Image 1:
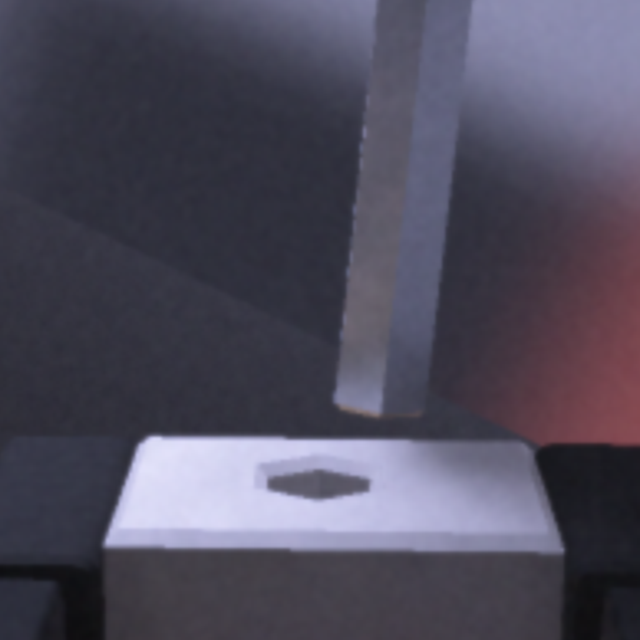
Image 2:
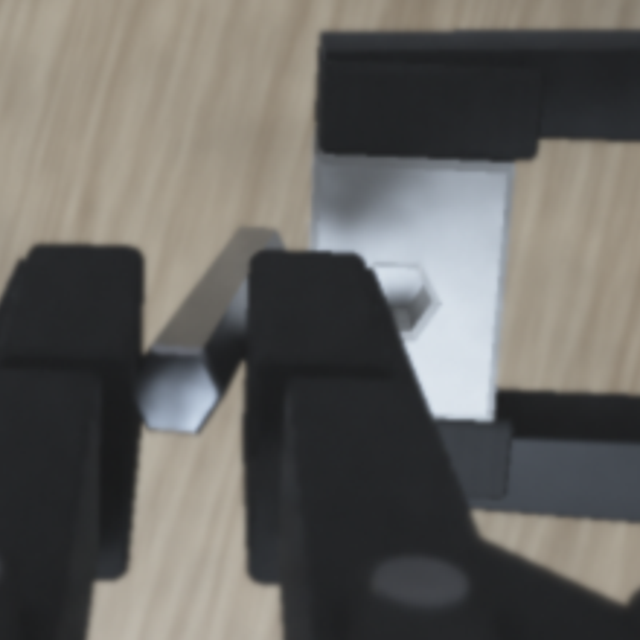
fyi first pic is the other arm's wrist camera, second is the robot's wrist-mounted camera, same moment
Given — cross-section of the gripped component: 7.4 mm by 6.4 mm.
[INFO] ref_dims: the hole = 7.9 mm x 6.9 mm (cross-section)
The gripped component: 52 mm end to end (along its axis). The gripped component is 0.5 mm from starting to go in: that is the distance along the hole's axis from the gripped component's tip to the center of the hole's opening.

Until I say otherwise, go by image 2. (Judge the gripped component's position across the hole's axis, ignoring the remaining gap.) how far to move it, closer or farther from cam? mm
farther, 5.3 mm
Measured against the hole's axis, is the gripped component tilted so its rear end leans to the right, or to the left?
left
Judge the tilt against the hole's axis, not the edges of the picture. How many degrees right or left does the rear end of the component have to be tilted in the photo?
4.4° right.
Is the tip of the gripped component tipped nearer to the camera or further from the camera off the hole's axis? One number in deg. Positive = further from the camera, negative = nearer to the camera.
5.5
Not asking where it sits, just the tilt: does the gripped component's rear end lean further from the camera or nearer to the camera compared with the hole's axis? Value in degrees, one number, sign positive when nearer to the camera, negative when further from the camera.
5.5
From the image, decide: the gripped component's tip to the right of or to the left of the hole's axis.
left
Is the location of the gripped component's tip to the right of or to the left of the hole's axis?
left
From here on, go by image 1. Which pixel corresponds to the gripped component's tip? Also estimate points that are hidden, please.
(378, 408)
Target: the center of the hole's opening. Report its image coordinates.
(318, 476)
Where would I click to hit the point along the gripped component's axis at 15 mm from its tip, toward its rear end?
(401, 205)
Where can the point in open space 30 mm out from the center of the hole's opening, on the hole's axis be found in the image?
(323, 11)
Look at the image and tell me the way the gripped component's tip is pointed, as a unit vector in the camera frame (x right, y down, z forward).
[-0.10, 0.97, 0.23]
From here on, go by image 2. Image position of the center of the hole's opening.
(394, 301)
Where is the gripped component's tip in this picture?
(257, 257)
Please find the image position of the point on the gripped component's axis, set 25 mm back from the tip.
(224, 309)
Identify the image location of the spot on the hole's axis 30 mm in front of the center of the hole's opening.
(411, 408)
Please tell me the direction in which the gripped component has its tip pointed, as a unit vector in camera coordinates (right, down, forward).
[0.13, -0.19, 0.97]
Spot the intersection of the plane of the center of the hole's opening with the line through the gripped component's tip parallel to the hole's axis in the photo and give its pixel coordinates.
(257, 256)
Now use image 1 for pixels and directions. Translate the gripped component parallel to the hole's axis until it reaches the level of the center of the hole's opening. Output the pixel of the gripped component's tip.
(378, 415)
